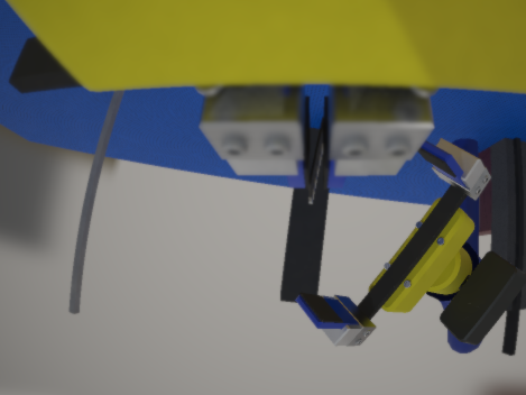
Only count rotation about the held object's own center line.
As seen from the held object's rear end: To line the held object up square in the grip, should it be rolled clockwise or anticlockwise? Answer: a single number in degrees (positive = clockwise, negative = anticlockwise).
-11
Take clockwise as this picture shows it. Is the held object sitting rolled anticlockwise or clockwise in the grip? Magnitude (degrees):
11° clockwise
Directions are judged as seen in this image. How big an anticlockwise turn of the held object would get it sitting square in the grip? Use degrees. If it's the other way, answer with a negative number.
11
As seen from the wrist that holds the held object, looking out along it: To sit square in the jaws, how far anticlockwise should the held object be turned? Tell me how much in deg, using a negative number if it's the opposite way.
11
